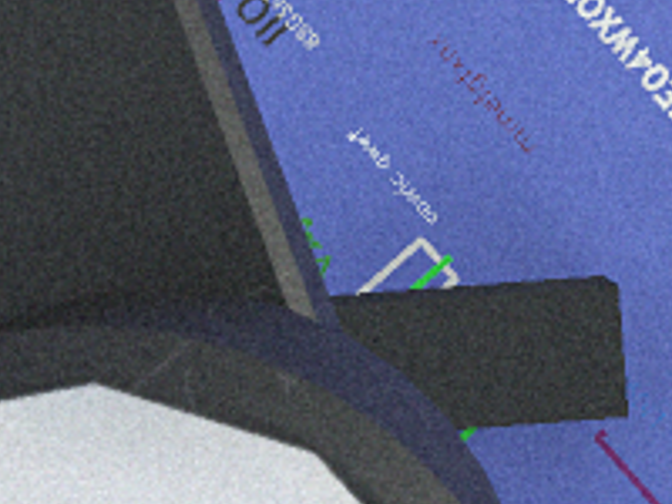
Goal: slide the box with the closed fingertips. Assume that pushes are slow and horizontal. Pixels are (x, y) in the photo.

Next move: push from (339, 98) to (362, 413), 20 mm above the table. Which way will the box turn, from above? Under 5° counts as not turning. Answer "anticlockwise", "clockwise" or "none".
anticlockwise
